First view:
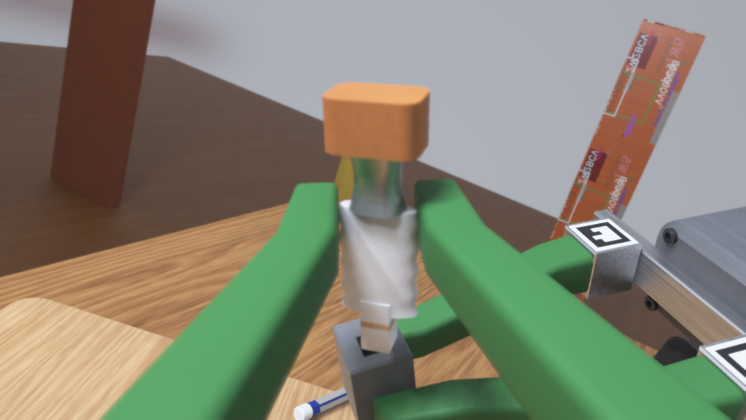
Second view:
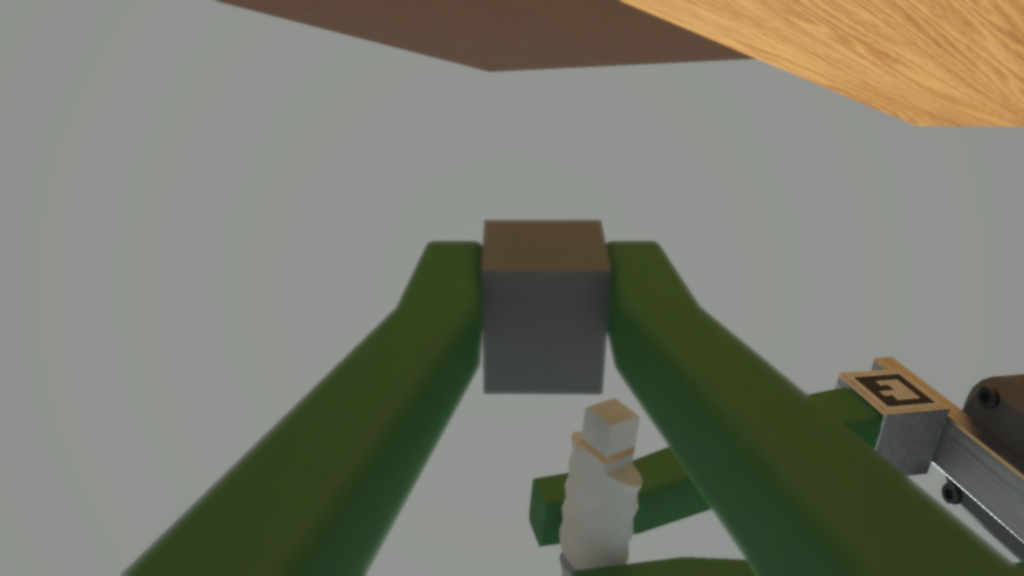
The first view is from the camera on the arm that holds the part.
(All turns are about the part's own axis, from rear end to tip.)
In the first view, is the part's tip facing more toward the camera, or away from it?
Away
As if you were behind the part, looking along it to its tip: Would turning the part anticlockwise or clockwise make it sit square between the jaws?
Anticlockwise
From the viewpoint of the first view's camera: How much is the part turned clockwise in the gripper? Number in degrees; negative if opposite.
+20
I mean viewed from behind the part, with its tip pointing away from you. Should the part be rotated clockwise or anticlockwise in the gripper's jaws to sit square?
Anticlockwise
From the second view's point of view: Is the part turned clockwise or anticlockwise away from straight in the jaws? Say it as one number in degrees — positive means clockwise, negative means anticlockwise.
-20
